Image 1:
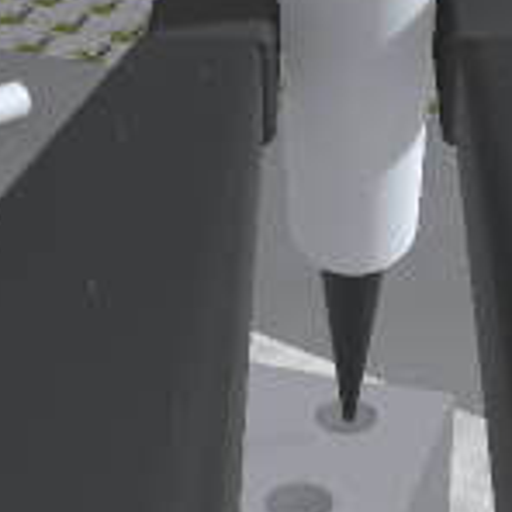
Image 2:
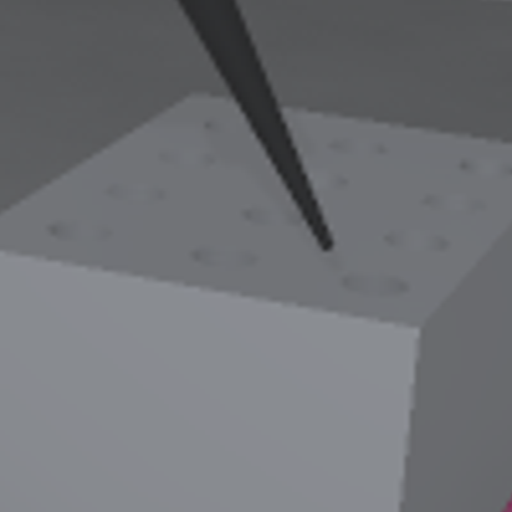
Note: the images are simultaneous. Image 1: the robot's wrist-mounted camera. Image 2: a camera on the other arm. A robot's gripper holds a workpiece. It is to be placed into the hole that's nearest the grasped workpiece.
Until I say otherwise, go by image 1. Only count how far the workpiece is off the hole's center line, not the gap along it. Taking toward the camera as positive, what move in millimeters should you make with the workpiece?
-6.2 mm
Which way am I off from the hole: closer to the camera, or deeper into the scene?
Closer to the camera.
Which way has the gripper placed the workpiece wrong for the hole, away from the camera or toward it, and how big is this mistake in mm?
Toward the camera, 6.2 mm.
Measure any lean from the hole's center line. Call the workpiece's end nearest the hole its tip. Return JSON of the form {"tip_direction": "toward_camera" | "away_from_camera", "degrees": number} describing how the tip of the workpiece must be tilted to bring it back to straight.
{"tip_direction": "toward_camera", "degrees": 30}
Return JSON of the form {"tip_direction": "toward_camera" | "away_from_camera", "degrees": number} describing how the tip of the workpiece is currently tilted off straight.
{"tip_direction": "away_from_camera", "degrees": 30}
